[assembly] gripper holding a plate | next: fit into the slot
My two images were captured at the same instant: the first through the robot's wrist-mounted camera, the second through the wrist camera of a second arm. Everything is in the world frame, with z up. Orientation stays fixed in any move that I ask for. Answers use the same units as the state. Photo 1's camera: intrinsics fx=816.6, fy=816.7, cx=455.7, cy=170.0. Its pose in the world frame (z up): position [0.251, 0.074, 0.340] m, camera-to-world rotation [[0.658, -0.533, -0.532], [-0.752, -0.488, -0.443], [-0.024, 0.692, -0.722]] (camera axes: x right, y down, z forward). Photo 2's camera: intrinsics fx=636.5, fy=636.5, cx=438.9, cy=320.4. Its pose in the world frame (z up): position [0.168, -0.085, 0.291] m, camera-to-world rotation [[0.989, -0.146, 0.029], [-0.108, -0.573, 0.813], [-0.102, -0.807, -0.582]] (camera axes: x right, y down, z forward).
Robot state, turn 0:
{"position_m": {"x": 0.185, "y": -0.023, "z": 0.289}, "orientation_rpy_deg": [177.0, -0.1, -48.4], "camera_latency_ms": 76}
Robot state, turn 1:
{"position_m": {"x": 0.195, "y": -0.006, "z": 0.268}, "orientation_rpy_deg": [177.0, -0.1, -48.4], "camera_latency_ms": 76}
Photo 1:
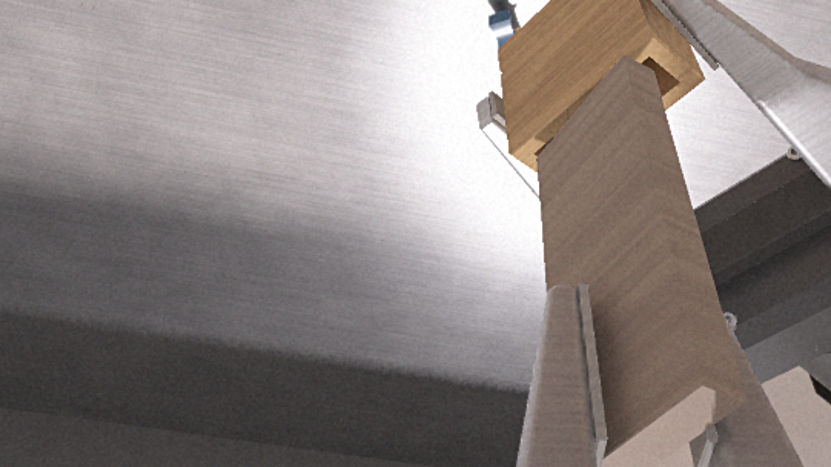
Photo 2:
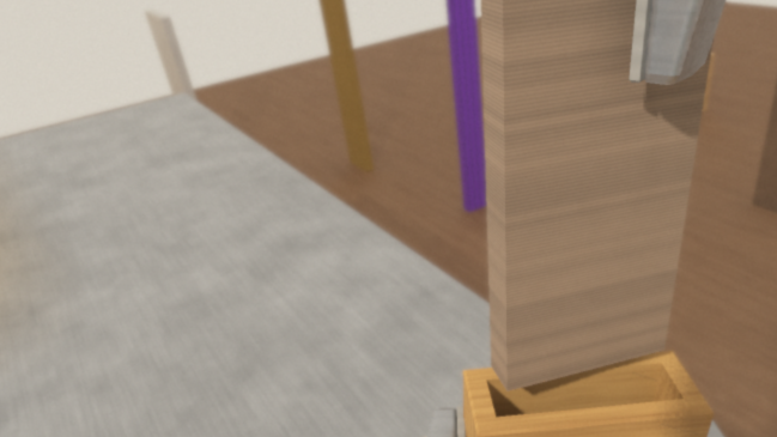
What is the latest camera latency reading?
76 ms
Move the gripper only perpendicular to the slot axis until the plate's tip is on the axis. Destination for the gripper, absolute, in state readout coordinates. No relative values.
{"x": 0.195, "y": -0.010, "z": 0.268}
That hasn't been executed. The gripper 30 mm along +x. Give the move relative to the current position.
{"x": 0.030, "y": 0.000, "z": 0.000}
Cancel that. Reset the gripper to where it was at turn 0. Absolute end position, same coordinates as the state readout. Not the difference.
{"x": 0.185, "y": -0.023, "z": 0.289}
